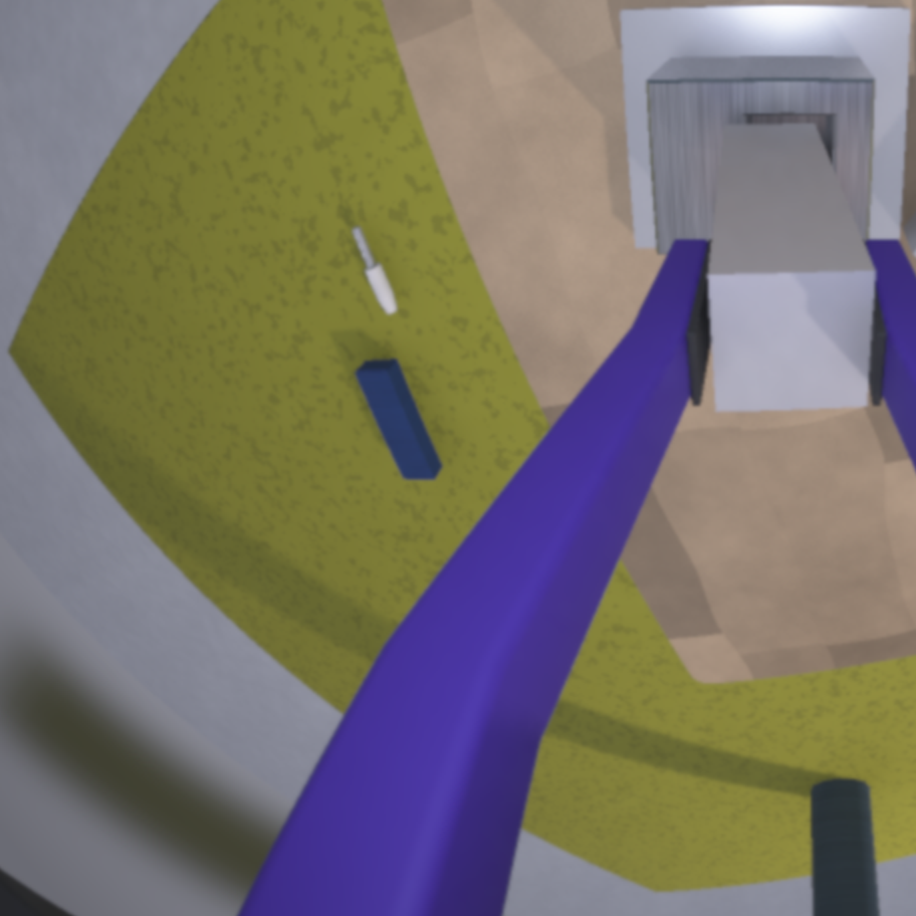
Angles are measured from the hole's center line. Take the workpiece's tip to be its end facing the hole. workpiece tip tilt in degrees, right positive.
-3
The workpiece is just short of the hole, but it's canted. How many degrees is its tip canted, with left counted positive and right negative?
+3°
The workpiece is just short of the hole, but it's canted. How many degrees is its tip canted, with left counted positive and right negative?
+3°
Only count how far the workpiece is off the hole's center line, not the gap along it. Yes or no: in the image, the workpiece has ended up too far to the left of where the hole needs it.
Yes
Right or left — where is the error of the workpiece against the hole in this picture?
Left
